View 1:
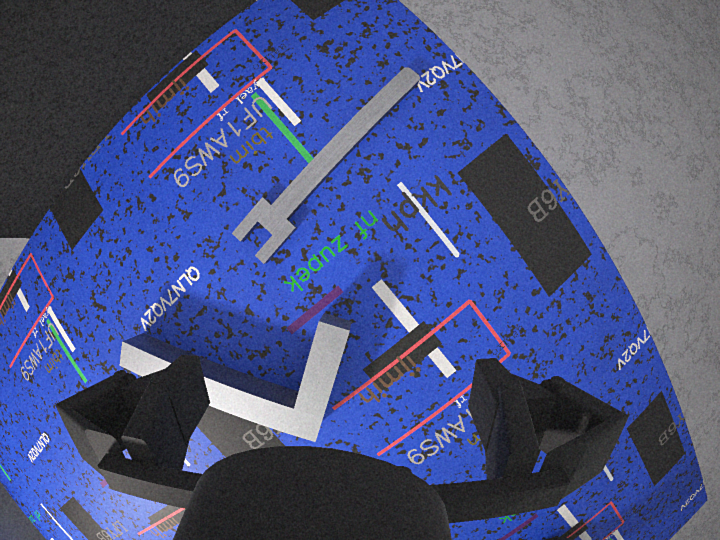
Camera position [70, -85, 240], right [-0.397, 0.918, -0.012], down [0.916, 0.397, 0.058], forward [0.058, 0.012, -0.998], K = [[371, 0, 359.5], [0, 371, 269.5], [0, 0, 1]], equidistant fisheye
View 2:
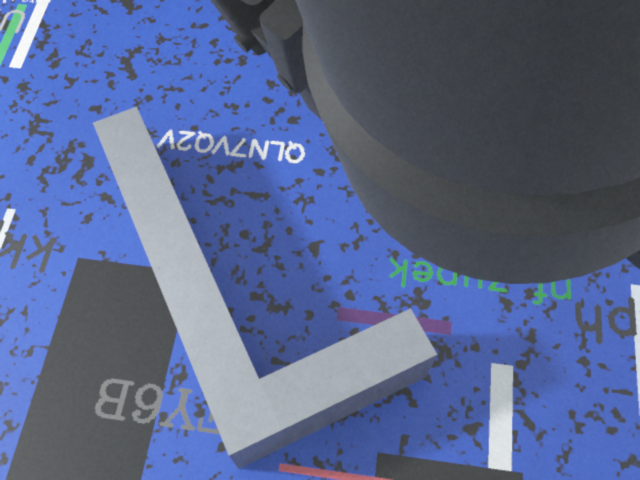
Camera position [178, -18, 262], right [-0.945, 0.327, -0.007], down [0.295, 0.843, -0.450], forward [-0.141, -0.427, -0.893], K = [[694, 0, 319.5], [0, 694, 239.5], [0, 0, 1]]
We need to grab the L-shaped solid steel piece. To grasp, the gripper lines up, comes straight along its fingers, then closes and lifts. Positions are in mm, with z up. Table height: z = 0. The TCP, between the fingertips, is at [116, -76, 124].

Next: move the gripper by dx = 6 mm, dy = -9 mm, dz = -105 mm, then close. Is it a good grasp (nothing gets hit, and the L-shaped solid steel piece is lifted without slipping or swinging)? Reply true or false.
false

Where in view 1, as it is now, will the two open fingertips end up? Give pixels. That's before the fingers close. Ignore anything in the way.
[257, 325] and [407, 326]

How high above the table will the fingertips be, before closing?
19 mm

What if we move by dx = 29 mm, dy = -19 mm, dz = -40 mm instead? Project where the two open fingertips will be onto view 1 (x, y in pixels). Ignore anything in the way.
[187, 385] and [381, 395]

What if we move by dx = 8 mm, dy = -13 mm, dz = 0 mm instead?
[169, 381] and [428, 391]

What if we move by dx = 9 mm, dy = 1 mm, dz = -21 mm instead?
[221, 382] and [450, 385]

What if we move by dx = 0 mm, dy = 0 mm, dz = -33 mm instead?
[234, 355] and [450, 357]
